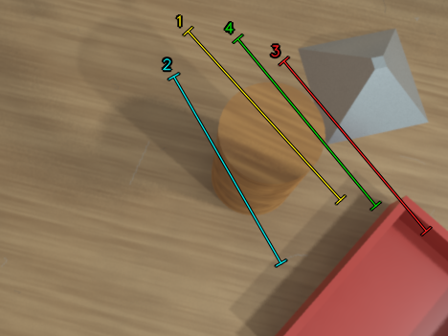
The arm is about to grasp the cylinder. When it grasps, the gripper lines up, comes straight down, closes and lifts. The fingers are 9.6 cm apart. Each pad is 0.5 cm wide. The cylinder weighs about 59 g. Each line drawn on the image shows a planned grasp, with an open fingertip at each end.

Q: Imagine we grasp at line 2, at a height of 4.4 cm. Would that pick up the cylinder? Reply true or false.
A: false
